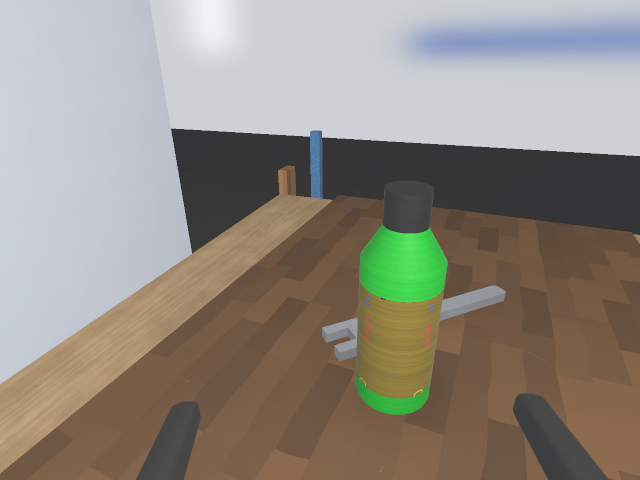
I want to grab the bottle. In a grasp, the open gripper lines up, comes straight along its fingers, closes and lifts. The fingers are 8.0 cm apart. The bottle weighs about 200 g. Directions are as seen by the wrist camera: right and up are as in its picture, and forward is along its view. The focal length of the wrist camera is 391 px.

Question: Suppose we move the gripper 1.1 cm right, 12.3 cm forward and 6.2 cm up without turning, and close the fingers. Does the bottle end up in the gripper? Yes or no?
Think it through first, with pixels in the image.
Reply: Open fingertips: (285, 206) and (425, 204)
Their height above the table: 14.3 cm
Way in: a finger hits the bottle at (427, 210).
Answer: No

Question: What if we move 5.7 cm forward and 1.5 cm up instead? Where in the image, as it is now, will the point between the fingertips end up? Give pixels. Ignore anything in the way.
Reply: (344, 307)

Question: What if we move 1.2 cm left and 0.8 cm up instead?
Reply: (310, 375)

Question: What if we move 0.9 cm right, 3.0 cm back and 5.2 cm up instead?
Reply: (426, 184)

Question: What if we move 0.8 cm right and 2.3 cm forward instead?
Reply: (375, 375)

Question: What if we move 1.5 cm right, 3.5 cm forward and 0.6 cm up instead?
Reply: (391, 345)

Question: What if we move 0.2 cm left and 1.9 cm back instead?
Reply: (357, 446)
